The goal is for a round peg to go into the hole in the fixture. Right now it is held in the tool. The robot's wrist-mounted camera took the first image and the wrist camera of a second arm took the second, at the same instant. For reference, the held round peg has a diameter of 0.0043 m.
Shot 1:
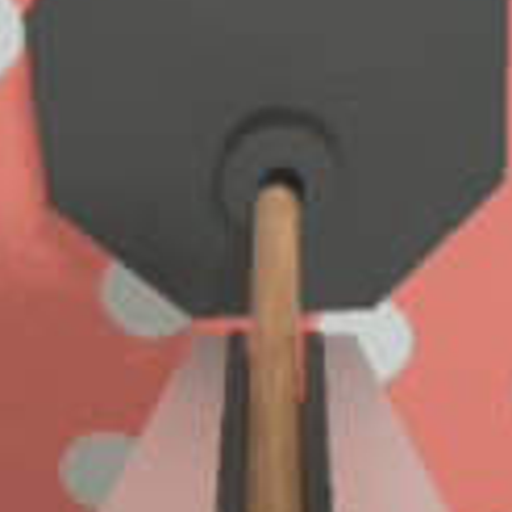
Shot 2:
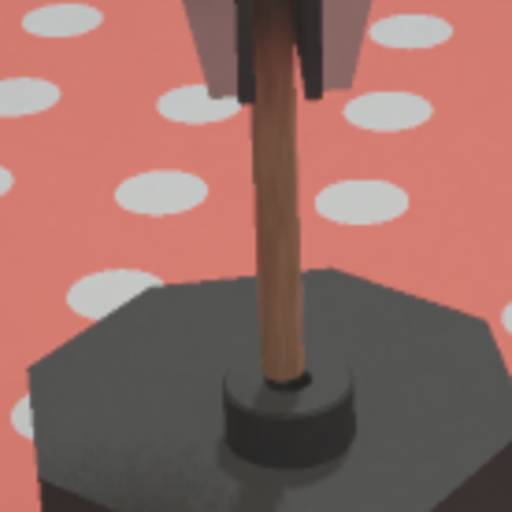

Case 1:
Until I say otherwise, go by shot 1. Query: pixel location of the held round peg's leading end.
(275, 205)
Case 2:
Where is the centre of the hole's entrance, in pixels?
(281, 188)
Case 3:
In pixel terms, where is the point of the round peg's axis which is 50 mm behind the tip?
(273, 501)
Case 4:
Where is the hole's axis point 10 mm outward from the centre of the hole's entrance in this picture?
(281, 226)
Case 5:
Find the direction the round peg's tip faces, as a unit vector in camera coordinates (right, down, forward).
[0.01, -0.51, 0.86]
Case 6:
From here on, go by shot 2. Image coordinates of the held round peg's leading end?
(282, 368)
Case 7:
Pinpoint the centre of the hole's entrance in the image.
(288, 379)
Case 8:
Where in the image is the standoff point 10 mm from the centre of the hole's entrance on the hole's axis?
(284, 294)
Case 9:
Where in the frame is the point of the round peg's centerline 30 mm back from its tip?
(273, 106)
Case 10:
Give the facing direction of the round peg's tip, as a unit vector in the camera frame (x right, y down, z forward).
[0.05, 0.81, 0.58]
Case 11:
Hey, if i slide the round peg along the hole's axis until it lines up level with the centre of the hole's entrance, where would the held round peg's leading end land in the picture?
(283, 385)
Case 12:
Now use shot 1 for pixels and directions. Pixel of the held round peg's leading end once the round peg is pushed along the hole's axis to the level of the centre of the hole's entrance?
(275, 198)
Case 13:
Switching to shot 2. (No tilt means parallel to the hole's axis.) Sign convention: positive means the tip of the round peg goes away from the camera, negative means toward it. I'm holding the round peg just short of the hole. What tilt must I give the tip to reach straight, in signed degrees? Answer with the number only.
-3.1
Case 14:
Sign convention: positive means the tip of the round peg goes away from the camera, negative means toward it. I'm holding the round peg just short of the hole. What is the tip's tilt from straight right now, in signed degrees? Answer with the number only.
3.1
